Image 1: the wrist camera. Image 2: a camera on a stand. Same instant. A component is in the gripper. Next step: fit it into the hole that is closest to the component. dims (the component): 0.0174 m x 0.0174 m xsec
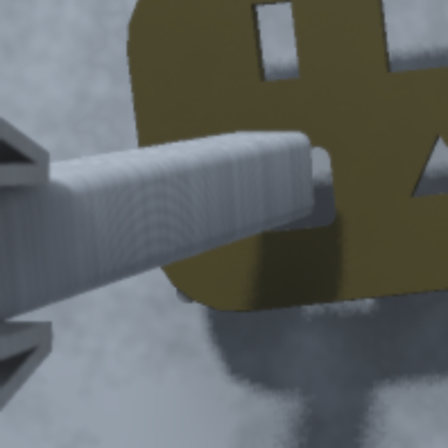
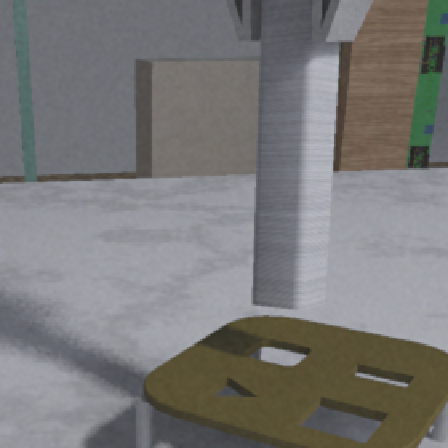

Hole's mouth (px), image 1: x=292, y=189
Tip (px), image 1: x=271, y=174
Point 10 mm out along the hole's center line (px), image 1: x=273, y=191
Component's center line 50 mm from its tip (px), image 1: x=97, y=218
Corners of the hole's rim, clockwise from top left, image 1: x=247, y=154, x=328, y=145, x=337, y=225, x=257, y=233
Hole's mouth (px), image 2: x=277, y=351
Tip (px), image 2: x=288, y=303
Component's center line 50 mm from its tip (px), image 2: x=296, y=127
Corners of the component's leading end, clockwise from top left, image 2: x=248, y=304, x=277, y=297, x=328, y=302, x=300, y=310
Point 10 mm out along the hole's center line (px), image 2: x=280, y=321
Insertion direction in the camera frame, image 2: [0.00, 0.91, 0.42]
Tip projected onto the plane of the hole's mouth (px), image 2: x=284, y=357
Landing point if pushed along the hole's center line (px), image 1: x=305, y=172
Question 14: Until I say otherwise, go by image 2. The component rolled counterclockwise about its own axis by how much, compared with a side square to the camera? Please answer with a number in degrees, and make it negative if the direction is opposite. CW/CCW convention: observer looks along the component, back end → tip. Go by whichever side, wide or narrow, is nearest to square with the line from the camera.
-29
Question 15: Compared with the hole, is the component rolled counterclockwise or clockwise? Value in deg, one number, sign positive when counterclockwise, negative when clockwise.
-6
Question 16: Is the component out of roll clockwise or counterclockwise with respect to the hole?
Clockwise
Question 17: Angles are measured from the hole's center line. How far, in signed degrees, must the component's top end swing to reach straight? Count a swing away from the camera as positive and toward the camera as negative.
-9°
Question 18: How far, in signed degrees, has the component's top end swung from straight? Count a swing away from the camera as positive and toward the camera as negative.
+9°
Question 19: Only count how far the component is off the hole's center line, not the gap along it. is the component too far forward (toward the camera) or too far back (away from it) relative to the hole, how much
too far forward, 4.2 mm
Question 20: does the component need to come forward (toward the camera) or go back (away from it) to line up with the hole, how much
back, 4.2 mm
